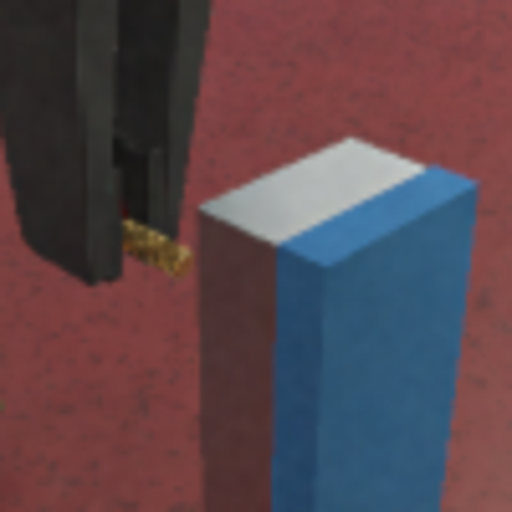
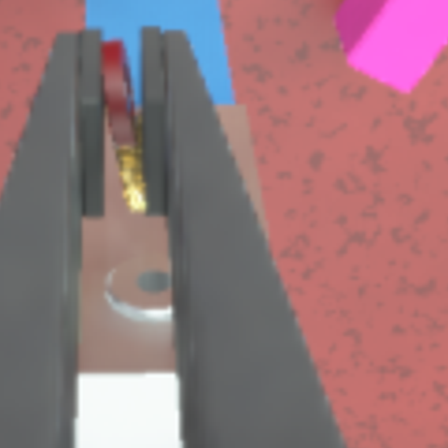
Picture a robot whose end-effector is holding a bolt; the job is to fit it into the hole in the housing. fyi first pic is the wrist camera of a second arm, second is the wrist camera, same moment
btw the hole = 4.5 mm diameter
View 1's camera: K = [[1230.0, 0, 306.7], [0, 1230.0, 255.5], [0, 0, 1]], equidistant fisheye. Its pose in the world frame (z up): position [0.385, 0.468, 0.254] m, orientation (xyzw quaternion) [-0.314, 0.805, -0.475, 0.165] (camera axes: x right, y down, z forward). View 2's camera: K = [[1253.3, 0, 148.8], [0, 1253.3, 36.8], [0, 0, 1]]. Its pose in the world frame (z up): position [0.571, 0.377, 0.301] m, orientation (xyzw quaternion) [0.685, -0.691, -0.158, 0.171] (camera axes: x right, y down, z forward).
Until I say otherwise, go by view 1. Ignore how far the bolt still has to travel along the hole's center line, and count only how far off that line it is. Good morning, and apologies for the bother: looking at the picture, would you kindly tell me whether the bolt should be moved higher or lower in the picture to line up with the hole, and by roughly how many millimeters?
Higher, by 2.0 mm
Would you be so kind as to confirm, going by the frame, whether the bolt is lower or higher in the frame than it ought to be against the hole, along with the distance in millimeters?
Lower, 2.0 mm
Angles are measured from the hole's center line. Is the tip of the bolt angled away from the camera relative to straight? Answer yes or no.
yes
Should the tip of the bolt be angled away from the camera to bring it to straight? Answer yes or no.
no
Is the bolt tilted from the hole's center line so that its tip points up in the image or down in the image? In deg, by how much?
0 deg
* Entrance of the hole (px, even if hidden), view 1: [255, 283]
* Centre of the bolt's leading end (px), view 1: [185, 265]
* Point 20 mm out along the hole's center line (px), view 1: [146, 228]
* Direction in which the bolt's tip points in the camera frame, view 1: [0.83, 0.40, -0.39]
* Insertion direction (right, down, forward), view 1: [0.75, 0.35, -0.56]
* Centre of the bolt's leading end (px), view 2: [142, 201]
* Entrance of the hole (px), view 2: [154, 281]
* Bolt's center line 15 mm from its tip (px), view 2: [121, 104]
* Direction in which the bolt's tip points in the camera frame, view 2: [0.16, 0.81, 0.56]
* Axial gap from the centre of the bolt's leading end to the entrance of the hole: 11.0 mm
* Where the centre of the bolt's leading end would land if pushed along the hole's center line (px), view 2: [143, 274]
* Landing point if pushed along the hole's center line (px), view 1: [247, 297]
